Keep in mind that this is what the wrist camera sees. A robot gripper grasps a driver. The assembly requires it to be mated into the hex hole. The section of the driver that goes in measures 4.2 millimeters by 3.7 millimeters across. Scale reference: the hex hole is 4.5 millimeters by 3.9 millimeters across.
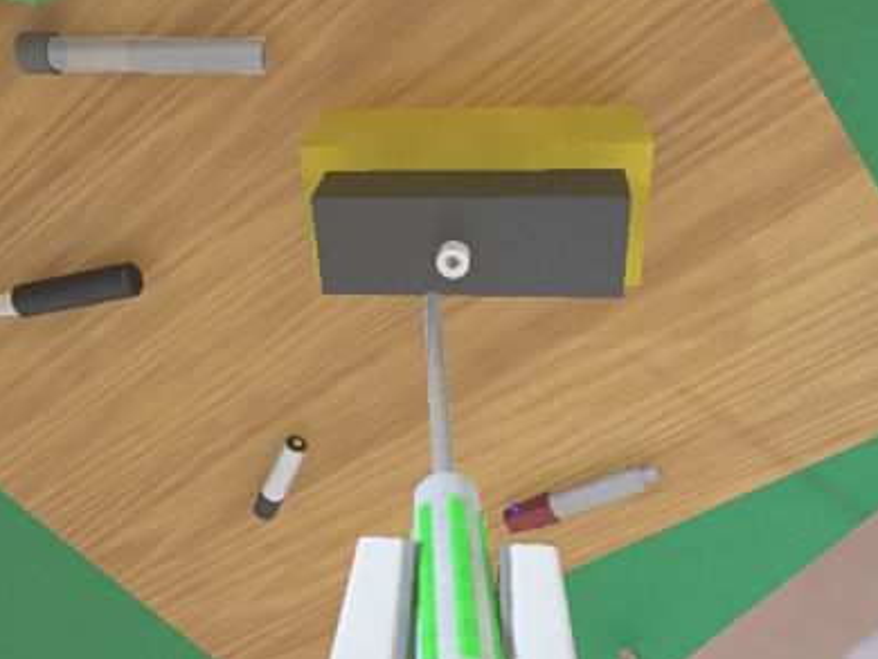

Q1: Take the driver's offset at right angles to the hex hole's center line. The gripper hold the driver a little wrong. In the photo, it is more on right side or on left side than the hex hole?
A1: Left side
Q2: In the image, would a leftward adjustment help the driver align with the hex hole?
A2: No
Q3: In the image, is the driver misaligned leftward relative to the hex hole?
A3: Yes
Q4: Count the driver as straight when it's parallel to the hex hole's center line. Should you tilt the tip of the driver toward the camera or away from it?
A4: toward
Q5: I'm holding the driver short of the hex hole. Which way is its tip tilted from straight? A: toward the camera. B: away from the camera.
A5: B
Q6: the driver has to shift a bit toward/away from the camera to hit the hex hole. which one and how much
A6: toward, 4.4 mm
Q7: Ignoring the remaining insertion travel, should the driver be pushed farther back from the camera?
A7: No.
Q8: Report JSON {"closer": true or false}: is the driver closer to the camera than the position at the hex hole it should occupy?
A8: {"closer": false}
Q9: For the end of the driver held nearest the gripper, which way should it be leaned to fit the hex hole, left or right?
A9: left
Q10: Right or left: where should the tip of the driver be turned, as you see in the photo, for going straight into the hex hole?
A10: right
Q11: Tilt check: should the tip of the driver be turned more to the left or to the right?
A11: right
